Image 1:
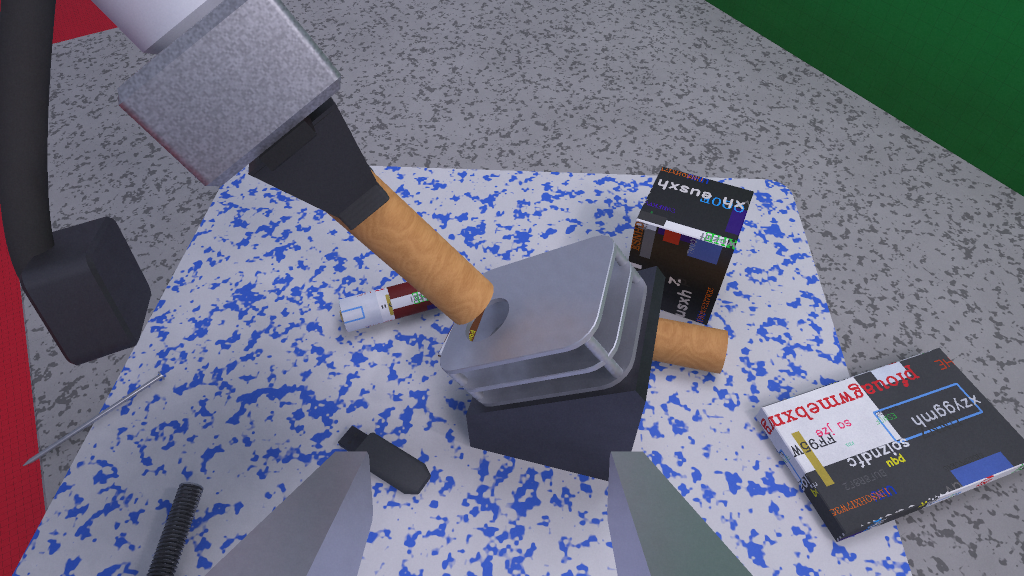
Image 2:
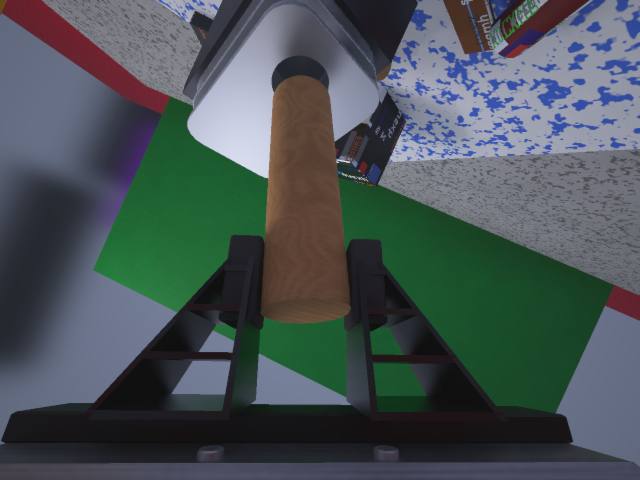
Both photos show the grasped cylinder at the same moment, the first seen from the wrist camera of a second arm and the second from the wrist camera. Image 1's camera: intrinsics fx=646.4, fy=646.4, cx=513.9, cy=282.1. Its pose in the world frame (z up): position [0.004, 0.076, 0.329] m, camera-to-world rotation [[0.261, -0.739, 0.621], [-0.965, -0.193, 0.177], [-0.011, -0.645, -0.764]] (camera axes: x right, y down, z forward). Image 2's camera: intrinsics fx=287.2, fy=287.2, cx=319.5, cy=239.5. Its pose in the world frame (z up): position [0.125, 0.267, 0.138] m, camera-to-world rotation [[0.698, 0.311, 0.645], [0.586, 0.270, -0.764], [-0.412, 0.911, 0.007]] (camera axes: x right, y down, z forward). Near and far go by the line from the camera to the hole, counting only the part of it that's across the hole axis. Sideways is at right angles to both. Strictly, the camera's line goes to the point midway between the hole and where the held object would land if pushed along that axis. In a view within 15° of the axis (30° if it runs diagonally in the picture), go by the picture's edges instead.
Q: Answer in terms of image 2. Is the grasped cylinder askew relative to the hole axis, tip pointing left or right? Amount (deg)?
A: 1° left

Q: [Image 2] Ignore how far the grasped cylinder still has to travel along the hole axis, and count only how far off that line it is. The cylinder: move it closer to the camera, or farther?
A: Closer

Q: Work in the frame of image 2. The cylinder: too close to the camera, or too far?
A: Too far

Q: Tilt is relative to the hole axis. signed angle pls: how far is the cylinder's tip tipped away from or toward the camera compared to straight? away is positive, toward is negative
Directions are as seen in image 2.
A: +3°

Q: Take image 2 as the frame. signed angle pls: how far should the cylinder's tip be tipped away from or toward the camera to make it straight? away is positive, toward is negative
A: -3°

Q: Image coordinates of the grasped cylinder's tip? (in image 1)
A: (473, 302)

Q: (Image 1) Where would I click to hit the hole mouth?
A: (487, 319)

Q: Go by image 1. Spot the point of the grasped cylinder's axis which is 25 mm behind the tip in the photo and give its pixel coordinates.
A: (437, 270)

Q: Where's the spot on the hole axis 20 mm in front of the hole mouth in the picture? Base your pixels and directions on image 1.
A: (461, 293)

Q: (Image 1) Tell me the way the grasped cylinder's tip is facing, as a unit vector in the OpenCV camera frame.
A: [0.63, 0.61, 0.49]

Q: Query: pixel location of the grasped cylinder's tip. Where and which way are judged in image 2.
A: (301, 103)

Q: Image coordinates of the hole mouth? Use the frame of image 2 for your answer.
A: (300, 84)

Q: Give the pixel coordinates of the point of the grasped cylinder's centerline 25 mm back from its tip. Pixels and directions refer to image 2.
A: (302, 143)

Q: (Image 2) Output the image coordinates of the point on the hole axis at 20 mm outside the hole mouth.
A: (299, 115)

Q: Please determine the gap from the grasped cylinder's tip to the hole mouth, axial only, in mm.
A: 11.8

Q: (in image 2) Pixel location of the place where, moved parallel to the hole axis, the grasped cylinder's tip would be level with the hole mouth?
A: (302, 86)

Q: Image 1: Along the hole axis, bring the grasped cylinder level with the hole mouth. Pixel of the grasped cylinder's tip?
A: (487, 317)

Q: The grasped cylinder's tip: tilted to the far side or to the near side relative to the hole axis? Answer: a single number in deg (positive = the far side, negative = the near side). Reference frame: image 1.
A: -2

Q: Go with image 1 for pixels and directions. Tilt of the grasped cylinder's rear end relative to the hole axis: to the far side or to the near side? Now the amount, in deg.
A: 2° to the far side

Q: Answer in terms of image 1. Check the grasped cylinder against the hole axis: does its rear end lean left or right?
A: left

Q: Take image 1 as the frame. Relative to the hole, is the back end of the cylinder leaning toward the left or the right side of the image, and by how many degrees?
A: Toward the left side, 3 degrees
